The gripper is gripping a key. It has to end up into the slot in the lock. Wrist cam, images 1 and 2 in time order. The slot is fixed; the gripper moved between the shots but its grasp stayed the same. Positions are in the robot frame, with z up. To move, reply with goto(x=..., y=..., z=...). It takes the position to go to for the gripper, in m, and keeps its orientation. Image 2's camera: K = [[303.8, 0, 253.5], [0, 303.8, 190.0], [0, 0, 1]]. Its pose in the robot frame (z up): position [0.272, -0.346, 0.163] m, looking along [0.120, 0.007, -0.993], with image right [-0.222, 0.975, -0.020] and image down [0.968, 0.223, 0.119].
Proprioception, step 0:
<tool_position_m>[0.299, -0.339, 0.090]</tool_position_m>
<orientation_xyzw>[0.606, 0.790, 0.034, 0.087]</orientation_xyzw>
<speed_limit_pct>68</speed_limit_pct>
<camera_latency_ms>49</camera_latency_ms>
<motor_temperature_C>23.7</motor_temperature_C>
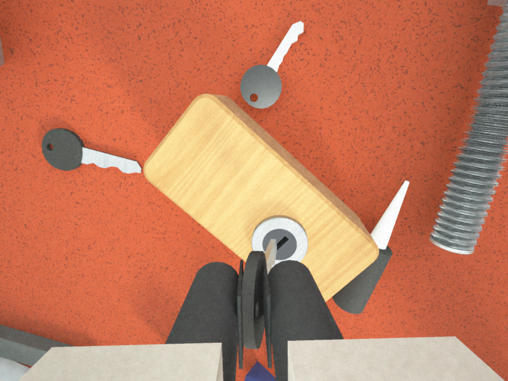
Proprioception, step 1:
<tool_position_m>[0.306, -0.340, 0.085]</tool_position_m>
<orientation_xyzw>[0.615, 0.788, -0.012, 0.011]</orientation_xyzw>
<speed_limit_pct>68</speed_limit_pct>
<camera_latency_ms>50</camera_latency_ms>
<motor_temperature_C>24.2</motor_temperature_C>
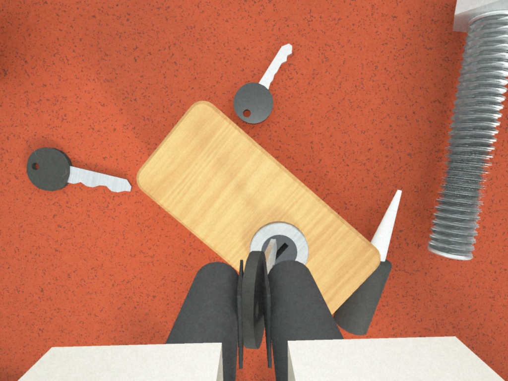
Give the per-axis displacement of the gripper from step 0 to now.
[0.007, -0.001, -0.005]
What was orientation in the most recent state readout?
[0.615, 0.788, -0.012, 0.011]
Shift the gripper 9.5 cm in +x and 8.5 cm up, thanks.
goto(x=0.401, y=-0.340, z=0.170)
